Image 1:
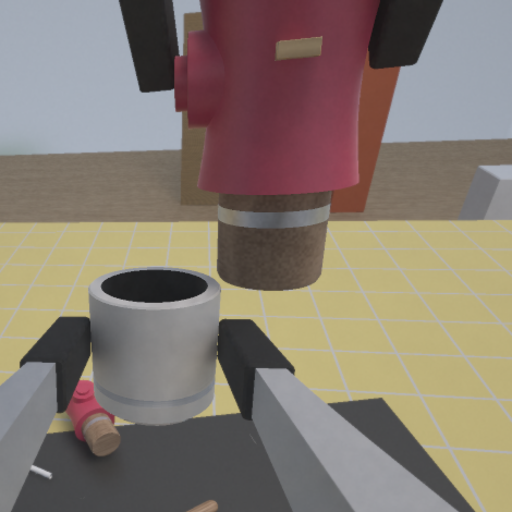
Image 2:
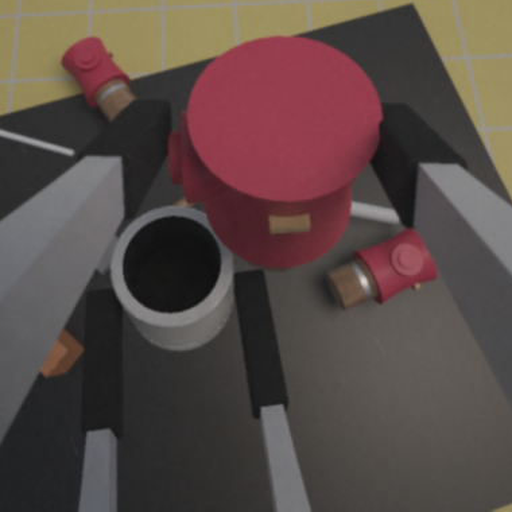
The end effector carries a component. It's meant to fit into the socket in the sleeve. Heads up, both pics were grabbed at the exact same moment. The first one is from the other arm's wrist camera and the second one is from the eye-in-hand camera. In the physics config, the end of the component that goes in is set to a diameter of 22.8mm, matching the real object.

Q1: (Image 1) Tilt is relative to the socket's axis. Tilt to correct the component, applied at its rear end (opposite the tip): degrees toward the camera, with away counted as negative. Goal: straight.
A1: -2°
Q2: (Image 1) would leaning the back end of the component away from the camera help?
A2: yes
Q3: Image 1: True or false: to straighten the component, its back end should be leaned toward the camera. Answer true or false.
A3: false
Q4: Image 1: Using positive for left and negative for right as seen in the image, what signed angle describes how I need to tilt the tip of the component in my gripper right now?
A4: 2°
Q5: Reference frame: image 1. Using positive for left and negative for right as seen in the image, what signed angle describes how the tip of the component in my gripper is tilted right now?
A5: -2°
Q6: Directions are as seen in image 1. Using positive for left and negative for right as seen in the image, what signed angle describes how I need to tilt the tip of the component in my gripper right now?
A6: 2°
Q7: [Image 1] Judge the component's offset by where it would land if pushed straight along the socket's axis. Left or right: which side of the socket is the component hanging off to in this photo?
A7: right
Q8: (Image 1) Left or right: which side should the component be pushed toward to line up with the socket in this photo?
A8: left
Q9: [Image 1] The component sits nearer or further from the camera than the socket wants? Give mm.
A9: Further, 8 mm.
